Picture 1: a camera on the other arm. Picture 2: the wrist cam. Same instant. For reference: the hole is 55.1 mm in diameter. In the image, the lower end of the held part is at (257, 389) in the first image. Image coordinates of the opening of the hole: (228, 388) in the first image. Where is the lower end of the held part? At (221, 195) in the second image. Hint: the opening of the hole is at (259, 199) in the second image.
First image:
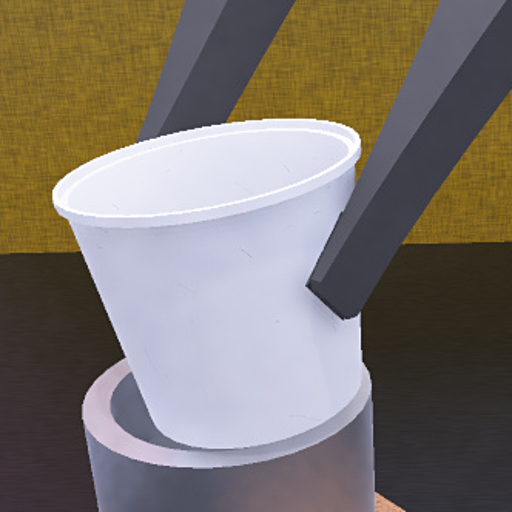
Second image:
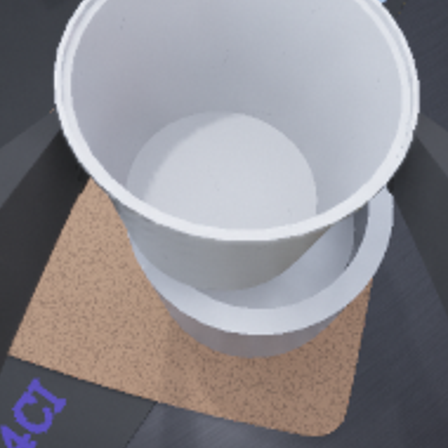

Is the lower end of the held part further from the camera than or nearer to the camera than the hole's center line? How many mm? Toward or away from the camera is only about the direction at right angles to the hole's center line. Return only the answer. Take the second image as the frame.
0.0 mm
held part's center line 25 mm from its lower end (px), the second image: (228, 146)
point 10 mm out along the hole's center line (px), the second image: (261, 185)
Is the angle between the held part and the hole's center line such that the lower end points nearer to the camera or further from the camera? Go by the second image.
nearer
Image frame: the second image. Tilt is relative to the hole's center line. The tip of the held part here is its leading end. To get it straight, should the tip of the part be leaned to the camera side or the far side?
Lean it 4° to the far side.
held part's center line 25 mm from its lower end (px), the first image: (235, 290)
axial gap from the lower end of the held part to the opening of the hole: 2.8 mm
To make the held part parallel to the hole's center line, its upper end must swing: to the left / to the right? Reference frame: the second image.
left
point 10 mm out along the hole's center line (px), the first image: (225, 350)
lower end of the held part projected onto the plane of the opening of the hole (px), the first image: (258, 399)
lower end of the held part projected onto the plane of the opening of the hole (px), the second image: (221, 199)
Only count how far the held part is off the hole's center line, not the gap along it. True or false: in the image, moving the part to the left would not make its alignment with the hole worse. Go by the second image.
False
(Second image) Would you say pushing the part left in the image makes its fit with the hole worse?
Yes
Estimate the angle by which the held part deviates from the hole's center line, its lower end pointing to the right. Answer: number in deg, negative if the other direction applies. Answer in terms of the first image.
6
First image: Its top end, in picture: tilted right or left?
left
